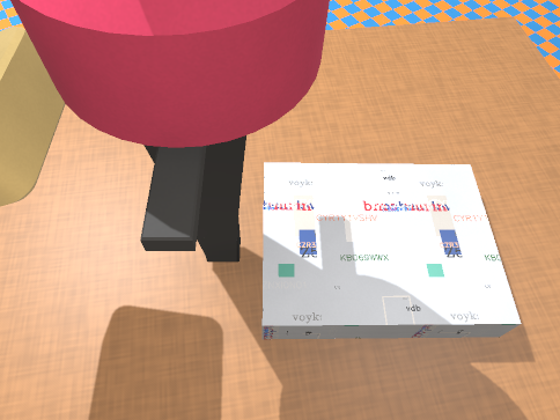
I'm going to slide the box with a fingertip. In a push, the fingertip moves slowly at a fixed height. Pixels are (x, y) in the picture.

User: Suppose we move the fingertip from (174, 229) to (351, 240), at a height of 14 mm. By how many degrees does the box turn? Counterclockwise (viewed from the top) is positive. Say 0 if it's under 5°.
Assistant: 0

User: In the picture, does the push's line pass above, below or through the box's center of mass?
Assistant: Through it

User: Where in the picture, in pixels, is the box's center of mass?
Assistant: (374, 244)

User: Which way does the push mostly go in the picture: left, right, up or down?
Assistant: right
